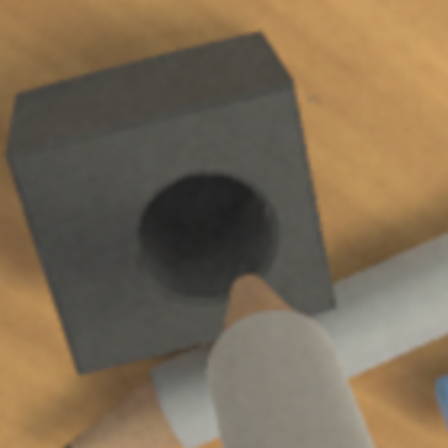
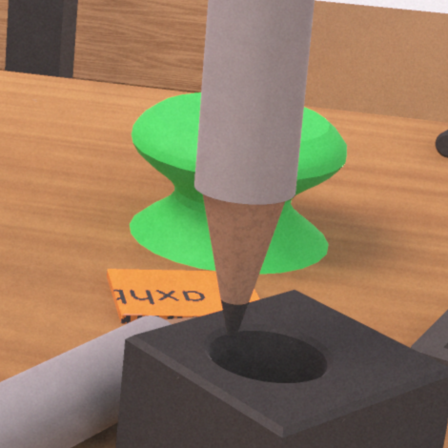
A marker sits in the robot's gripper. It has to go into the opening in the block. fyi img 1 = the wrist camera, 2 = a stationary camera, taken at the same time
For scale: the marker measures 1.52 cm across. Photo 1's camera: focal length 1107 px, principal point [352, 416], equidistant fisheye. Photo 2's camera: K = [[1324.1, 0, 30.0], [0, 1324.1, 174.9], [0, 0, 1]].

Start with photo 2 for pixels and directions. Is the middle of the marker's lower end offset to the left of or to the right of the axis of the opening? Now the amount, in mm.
Left, 6 mm
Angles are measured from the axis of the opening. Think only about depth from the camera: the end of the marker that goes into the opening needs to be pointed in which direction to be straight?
Away from the camera
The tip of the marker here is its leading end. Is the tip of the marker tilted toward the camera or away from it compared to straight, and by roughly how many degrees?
Toward the camera, 2°
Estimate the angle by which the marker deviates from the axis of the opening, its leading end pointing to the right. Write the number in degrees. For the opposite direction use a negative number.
2
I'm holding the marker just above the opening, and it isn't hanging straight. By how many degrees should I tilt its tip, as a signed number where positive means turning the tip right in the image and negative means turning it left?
-2°
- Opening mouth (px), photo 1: [205, 240]
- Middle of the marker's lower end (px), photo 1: [242, 268]
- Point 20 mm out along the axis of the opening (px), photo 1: [224, 309]
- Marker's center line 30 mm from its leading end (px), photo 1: [280, 395]
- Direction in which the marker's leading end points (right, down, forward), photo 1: [-0.22, -0.58, 0.78]
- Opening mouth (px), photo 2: [268, 352]
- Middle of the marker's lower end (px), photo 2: [231, 334]
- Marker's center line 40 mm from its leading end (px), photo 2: [253, 86]
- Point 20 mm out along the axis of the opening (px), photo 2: [283, 233]
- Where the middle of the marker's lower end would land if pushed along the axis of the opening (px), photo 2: [230, 345]
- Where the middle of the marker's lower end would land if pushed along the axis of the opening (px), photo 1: [240, 262]
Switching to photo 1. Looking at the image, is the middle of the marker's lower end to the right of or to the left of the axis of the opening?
Right
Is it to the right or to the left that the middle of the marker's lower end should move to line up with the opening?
Left
